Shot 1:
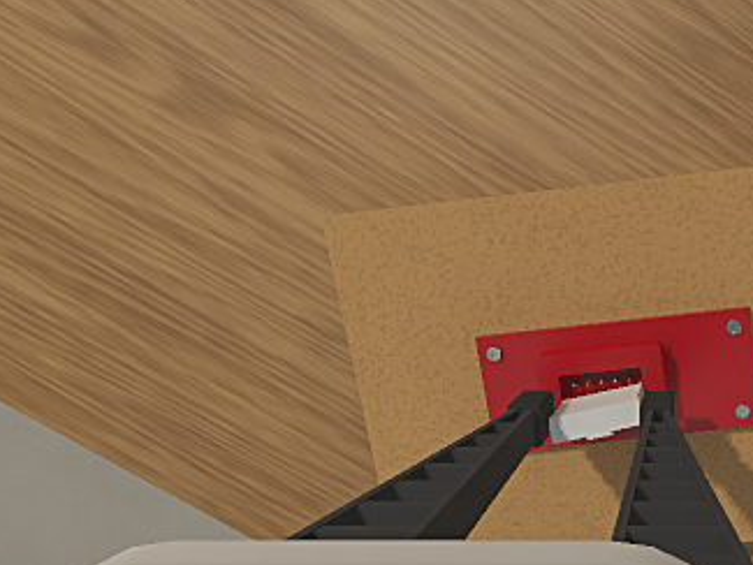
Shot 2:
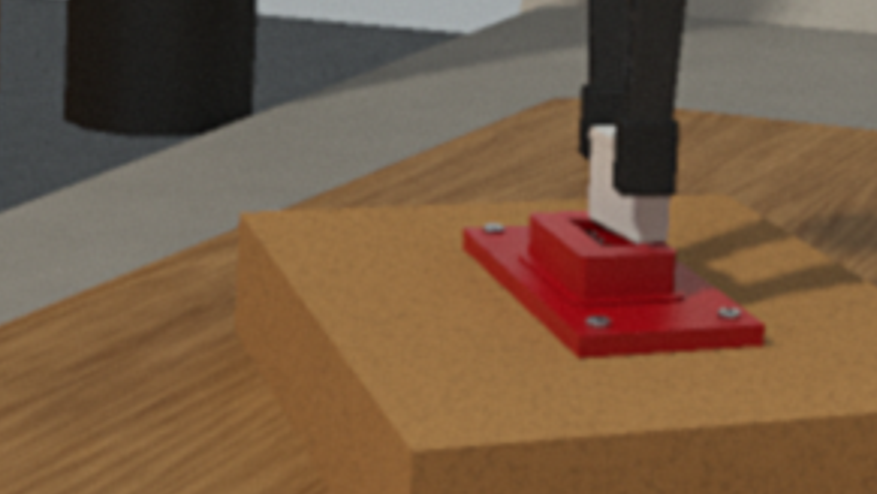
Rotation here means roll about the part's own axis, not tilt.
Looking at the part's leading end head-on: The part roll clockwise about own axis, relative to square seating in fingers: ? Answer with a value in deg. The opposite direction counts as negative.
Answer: 13.1
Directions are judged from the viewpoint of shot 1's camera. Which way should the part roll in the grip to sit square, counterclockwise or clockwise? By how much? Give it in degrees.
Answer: 13.1° clockwise
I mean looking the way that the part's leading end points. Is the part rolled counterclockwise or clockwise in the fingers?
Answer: Counterclockwise
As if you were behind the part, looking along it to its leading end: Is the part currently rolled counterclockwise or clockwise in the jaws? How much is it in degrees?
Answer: 13.1° counterclockwise
